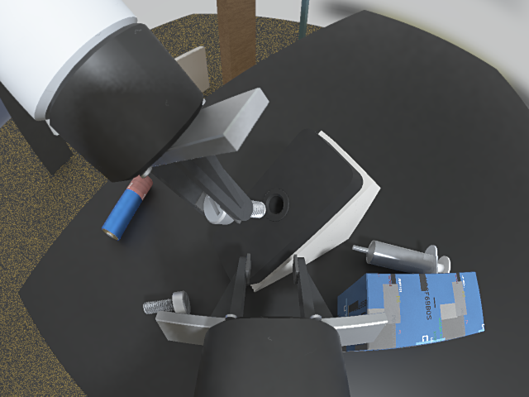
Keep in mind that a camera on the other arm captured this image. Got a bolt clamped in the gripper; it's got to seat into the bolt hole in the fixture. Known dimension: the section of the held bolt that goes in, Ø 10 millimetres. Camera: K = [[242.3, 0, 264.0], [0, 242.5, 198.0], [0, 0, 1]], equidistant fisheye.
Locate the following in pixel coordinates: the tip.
(259, 209)
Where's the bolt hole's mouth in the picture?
(274, 204)
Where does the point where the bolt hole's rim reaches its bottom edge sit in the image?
(273, 213)
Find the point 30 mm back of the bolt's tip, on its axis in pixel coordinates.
(221, 205)
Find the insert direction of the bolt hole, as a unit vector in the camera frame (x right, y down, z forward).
[0.62, 0.12, 0.77]
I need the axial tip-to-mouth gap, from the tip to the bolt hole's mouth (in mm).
8.6 mm
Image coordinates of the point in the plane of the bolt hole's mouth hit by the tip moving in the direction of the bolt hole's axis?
(268, 211)
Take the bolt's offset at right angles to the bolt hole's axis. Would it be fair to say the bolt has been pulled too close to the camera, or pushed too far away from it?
pushed
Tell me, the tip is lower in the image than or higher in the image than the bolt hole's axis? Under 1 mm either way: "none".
lower
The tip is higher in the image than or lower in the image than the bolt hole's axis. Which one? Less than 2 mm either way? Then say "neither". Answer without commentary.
lower
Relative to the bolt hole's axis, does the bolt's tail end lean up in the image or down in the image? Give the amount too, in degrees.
down, 1°
